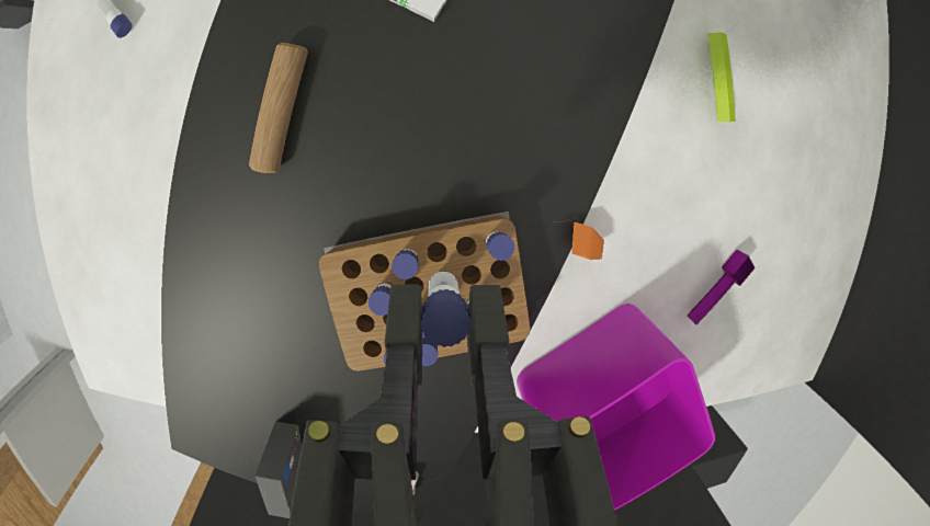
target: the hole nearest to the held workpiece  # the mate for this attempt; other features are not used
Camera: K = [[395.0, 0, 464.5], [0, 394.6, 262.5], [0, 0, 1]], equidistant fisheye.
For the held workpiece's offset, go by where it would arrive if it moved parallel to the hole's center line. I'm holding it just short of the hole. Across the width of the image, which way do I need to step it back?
To the left.
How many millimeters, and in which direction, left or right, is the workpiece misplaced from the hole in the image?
2.2 mm, right
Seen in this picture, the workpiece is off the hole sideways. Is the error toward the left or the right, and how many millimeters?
Toward the right, 2.2 mm
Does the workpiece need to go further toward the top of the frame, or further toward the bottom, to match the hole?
Further toward the bottom
